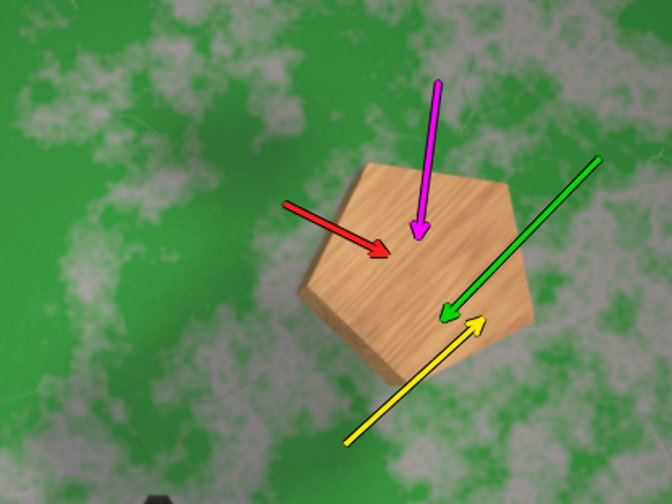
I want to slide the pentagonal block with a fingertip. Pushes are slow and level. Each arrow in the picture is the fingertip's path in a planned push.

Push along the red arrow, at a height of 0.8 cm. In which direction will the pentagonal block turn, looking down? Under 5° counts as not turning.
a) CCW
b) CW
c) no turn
c

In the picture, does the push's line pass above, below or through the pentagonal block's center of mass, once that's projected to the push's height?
Through it

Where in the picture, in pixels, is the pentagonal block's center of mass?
(414, 272)

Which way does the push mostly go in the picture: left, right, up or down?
right
